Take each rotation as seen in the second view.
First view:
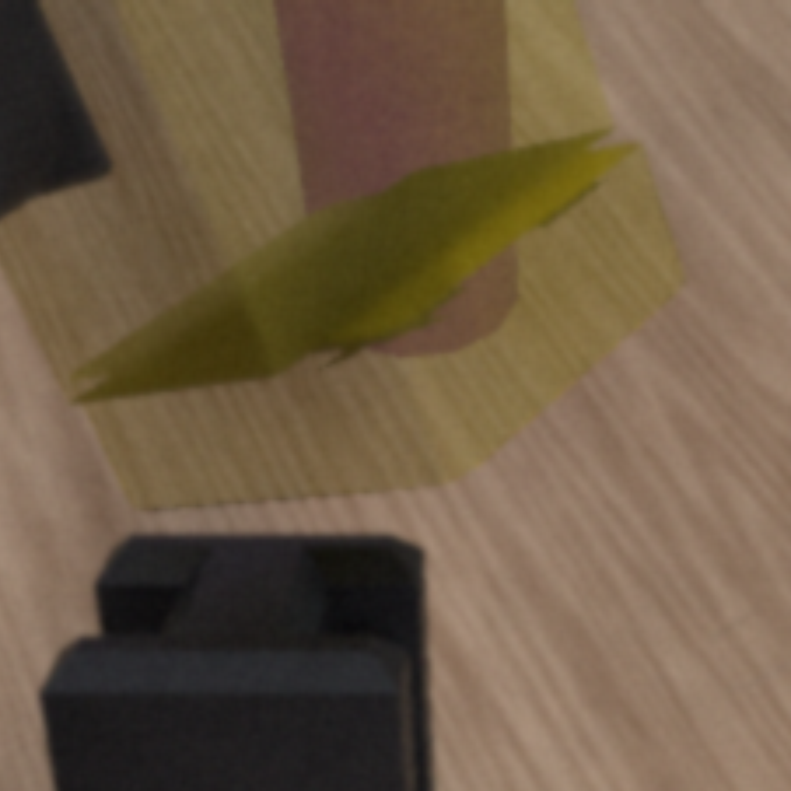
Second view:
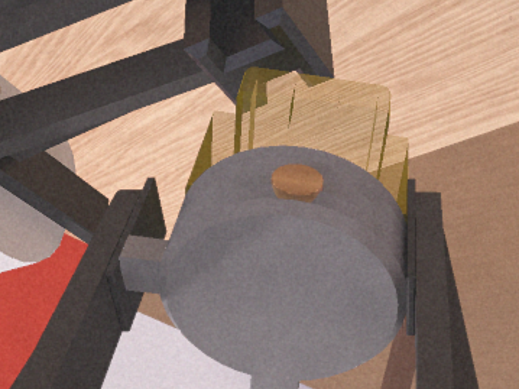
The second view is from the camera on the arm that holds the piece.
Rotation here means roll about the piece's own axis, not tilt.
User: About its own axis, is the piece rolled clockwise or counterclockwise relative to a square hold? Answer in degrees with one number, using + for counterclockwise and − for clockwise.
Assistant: -9.0
